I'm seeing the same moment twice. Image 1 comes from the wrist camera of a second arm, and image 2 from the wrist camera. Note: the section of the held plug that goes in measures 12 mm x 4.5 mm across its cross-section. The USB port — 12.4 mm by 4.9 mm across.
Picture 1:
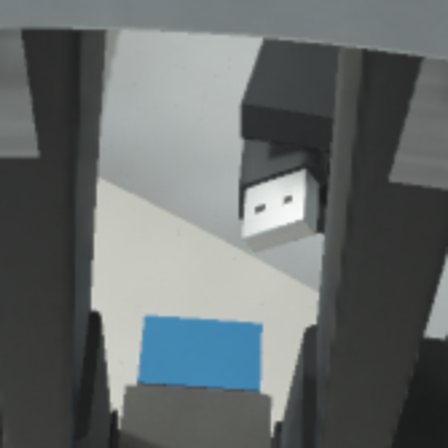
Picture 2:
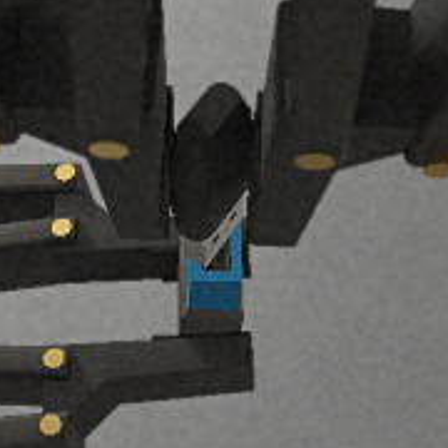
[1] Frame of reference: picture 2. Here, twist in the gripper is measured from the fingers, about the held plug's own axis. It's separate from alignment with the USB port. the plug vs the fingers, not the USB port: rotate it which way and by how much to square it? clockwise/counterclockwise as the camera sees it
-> counterclockwise, 32°

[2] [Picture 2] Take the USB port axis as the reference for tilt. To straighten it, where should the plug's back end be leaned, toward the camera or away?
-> It should be leaned away from the camera.

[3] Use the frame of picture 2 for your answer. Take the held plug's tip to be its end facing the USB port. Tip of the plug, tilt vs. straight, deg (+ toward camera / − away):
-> -3°

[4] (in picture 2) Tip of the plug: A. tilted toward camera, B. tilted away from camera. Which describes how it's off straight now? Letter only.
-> B

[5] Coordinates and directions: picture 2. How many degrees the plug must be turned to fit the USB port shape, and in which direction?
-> 35° counterclockwise

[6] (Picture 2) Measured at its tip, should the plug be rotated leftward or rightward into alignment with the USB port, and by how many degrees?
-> Leftward, 5°

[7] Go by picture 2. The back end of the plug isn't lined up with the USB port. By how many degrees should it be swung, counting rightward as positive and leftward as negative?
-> +5°

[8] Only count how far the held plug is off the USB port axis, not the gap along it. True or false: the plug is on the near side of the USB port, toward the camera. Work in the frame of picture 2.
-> True
